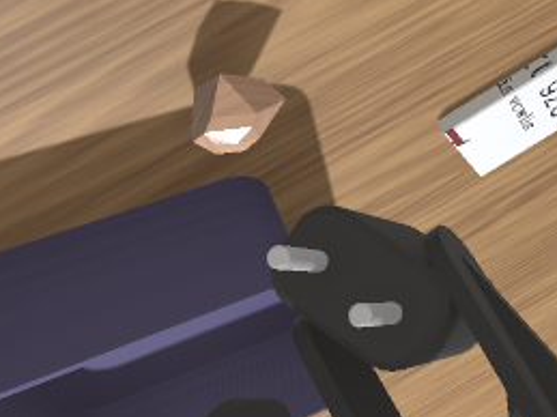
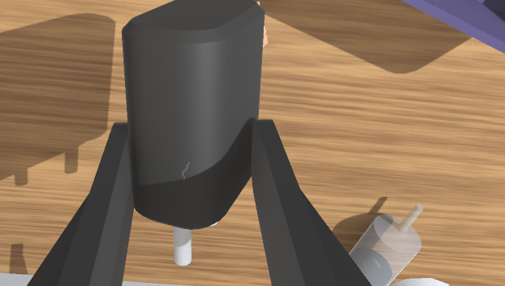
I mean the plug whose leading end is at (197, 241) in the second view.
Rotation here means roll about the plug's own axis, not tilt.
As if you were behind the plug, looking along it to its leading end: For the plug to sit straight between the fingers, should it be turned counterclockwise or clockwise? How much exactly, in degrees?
Counterclockwise, 24 degrees
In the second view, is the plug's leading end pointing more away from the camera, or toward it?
Away
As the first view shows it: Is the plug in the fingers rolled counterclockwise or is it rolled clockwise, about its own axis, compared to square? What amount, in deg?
Counterclockwise, 24 degrees
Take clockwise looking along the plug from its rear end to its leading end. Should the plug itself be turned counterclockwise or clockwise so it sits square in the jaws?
Counterclockwise
